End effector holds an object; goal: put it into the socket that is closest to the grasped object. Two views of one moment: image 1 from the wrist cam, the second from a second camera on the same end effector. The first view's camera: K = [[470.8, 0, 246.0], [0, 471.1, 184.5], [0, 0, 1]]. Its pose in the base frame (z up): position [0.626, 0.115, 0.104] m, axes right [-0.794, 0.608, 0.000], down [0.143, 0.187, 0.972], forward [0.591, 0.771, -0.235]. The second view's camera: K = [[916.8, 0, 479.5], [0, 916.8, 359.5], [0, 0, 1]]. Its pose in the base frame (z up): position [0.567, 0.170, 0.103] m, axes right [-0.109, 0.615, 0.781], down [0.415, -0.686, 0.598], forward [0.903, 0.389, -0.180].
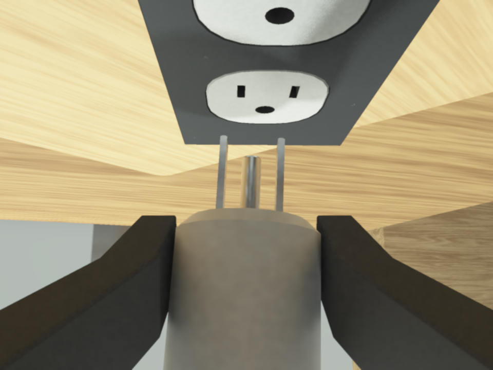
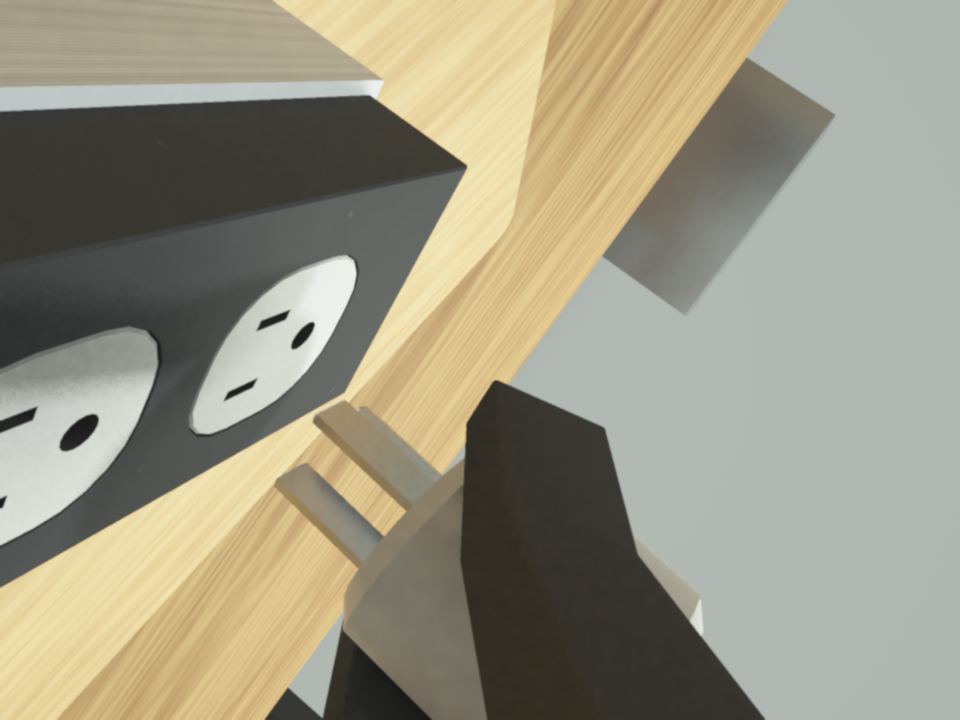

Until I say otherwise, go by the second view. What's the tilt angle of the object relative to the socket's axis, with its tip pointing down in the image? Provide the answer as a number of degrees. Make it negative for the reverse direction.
-4
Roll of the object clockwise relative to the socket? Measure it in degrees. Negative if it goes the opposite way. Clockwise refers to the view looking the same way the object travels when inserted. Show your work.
Across its tip, its midline runs from (309, 462) to (352, 393)
Matched to the socket, that would run from (309, 463) to (352, 393)
So it's rolled about 1° counterclockwise
Answer: -1
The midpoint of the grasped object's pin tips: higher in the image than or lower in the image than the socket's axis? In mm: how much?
Lower, 4.6 mm
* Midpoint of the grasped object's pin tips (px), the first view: (252, 149)
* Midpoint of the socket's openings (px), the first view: (266, 100)
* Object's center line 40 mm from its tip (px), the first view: (244, 325)
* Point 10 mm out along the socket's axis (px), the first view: (266, 138)
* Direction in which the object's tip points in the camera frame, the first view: [0.05, -0.96, 0.28]
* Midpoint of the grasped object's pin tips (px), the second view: (330, 429)
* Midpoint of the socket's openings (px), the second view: (279, 346)
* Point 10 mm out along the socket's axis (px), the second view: (331, 388)
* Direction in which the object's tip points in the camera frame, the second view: [-0.74, -0.65, 0.20]
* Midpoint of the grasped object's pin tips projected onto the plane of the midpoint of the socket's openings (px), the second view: (258, 370)
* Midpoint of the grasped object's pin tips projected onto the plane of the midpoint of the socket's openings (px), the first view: (252, 96)
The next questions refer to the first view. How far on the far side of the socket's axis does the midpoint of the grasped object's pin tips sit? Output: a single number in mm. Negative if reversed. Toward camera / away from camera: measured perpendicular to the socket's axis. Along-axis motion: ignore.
-2.9
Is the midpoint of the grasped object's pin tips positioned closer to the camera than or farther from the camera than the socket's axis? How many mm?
Closer, 2.9 mm
